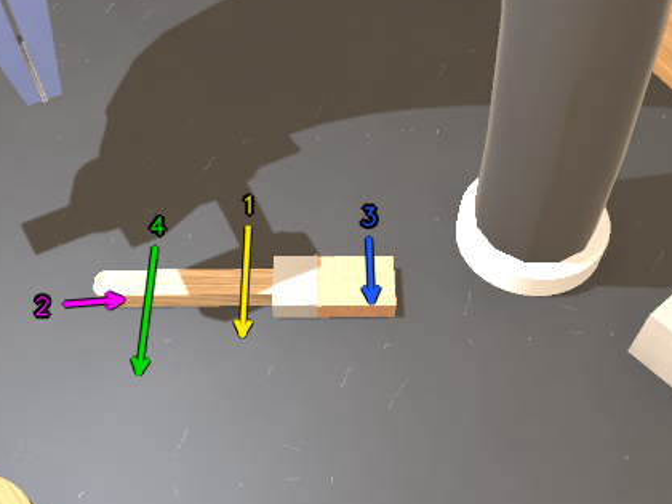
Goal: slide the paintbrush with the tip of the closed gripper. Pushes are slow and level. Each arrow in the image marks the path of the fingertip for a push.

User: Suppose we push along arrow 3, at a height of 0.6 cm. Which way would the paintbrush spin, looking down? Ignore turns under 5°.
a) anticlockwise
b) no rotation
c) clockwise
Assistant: c
